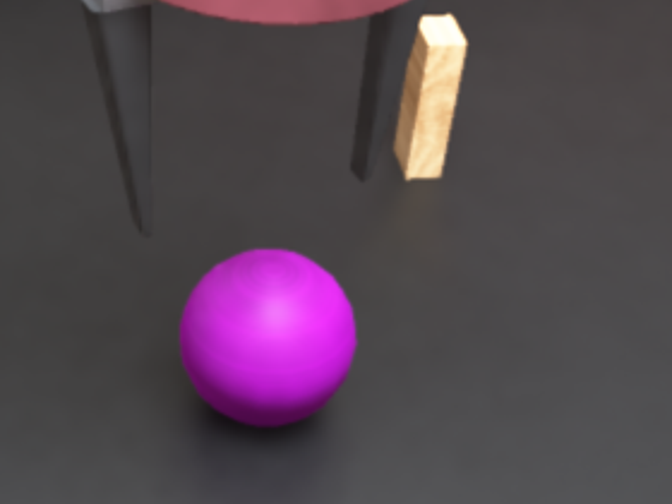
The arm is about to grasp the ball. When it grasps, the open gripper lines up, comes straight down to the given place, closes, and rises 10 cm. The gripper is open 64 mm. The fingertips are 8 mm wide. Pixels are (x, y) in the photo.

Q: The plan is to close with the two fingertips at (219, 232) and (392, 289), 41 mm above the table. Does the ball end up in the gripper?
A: No
